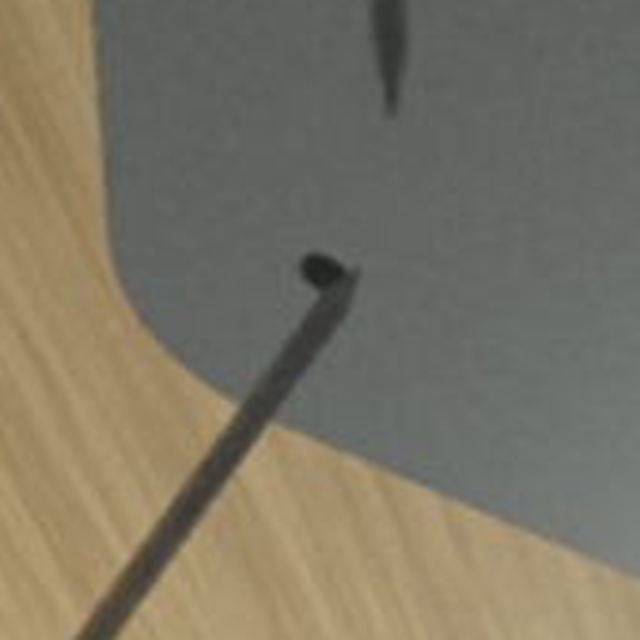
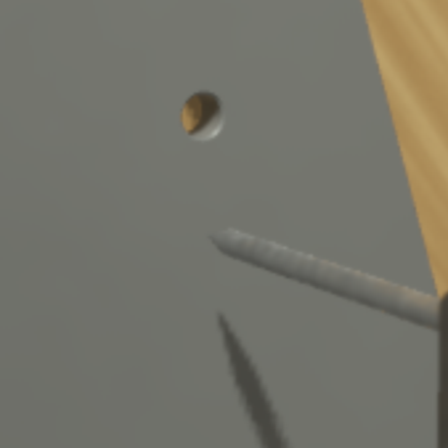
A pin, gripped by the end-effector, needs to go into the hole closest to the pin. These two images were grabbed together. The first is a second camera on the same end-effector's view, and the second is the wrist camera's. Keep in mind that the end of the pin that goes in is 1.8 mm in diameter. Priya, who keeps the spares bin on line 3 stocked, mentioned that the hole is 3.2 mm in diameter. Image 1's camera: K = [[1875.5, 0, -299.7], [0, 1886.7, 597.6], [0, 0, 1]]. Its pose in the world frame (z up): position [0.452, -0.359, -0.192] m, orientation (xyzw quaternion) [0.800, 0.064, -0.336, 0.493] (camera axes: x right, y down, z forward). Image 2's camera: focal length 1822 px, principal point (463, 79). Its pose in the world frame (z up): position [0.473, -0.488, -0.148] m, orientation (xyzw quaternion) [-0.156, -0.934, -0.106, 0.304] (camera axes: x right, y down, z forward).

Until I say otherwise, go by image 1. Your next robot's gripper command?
Move the pin 1.5 mm to the left and 7.8 mm away from the viewer. Then guide it straight in.
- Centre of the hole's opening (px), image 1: (323, 274)
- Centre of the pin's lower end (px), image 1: (358, 269)
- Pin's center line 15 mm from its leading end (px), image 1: (217, 466)
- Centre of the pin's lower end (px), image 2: (210, 235)
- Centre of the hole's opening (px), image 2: (202, 116)
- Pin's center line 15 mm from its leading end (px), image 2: (326, 276)
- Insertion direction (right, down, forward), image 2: [-0.60, -0.10, 0.79]
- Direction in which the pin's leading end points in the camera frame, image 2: [-0.60, -0.10, 0.79]
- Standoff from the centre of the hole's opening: 4.0 mm
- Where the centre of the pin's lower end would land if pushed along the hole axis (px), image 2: (182, 226)
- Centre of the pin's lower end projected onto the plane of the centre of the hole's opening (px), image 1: (394, 218)
